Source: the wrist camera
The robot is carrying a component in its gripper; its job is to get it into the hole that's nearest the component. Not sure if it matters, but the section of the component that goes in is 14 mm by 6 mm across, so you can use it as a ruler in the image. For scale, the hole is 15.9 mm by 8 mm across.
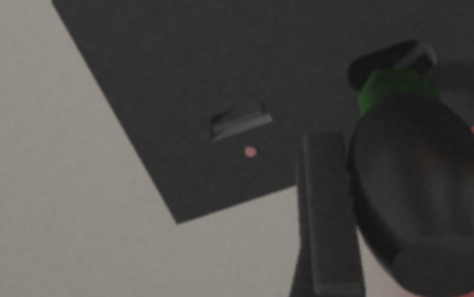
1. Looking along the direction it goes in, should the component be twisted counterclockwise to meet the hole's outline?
Yes.
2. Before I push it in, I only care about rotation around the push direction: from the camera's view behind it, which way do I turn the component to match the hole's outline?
Counterclockwise
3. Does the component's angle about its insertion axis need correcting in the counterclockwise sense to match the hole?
Yes.
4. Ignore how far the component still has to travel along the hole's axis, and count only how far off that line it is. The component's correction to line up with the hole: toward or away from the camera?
Toward
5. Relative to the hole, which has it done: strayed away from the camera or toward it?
away
